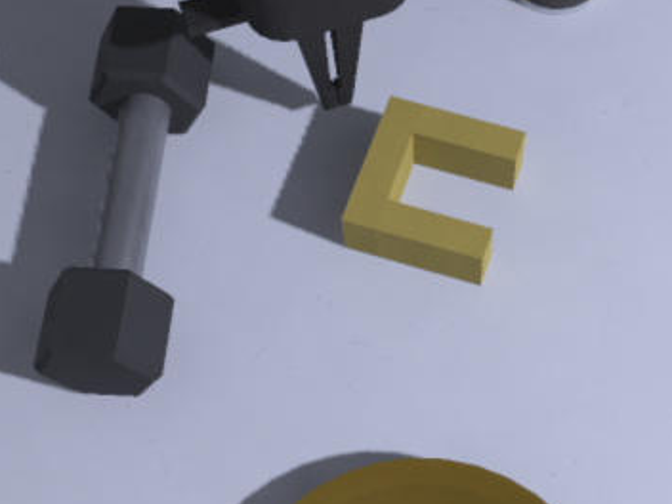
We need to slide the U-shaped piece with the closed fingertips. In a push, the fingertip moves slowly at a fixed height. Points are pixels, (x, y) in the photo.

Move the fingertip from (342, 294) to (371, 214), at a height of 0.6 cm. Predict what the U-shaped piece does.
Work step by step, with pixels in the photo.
In the photo, it goes mostly up.
The center of mass is at (424, 187). Projected to the push's height, it's at (424, 195).
The push's line passes left of the center of mass.
Pushing up, left of the center of mass, turns it clockwise.
Answer: It slides, and turns clockwise by about 15° (seen from above).
